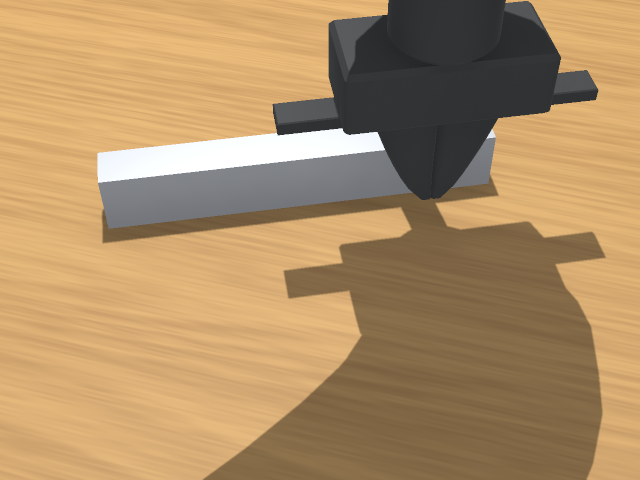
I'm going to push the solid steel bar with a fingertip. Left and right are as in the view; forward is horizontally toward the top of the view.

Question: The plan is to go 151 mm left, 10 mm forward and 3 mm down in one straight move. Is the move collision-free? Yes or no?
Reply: No
